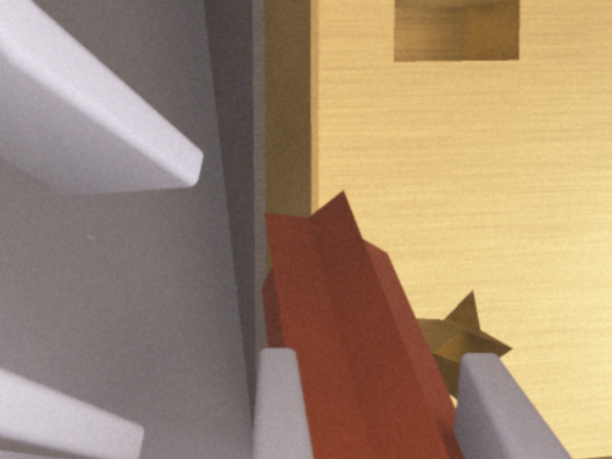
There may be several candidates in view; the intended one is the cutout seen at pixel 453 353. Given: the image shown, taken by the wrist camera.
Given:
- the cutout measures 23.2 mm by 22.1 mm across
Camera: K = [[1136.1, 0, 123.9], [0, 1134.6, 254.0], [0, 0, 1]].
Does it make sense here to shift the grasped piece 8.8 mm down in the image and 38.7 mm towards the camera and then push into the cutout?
Not yet. That move goes the wrong way. Swing the grasped piece's rear end 18 deg up in the image and 11 deg away from the camera, pivoting on its leading end. Shift the grasped piece 8.8 mm down in the image and 38.7 mm away from the camera. Then guide it straight in.
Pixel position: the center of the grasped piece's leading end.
[318, 251]
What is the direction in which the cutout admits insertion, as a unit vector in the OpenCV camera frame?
[-0.22, -0.11, 0.97]
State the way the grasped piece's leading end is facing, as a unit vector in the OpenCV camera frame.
[0.07, -0.34, 0.94]
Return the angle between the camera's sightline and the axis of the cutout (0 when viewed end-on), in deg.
31
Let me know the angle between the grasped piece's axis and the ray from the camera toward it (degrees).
21
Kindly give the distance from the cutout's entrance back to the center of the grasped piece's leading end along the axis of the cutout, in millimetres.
15.8
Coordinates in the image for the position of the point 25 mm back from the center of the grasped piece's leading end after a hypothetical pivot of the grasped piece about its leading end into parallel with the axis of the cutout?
[388, 271]
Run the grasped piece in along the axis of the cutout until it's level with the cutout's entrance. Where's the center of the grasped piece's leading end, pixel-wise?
[282, 241]
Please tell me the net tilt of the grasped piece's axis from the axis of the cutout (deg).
21
